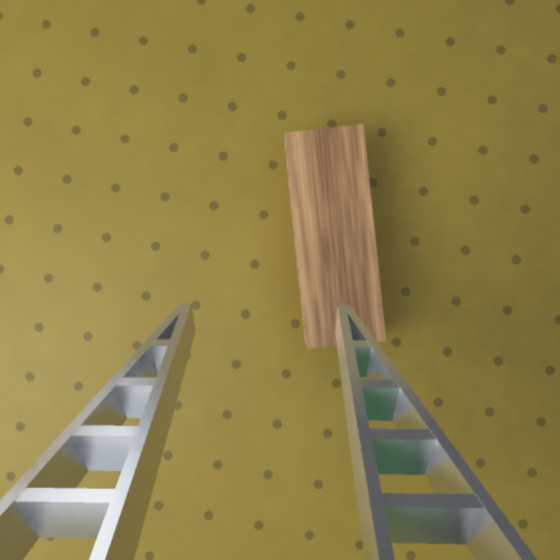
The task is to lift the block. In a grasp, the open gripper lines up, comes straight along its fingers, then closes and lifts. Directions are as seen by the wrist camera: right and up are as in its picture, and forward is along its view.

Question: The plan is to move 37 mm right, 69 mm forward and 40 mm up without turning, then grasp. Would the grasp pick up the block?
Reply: Yes.
